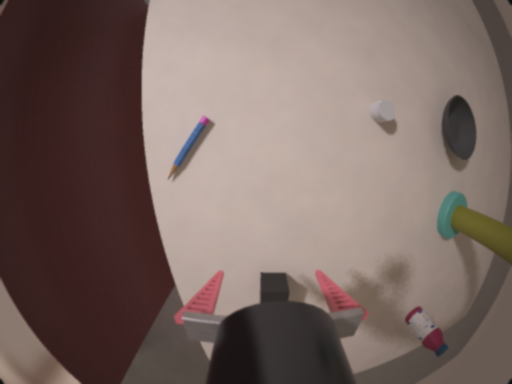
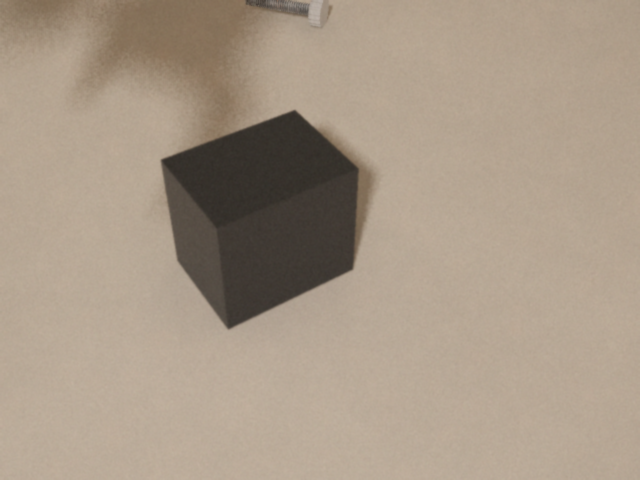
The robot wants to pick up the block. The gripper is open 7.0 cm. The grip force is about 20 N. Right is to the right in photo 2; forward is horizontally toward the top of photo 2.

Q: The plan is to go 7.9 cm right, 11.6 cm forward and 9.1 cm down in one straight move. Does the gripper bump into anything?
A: Yes.
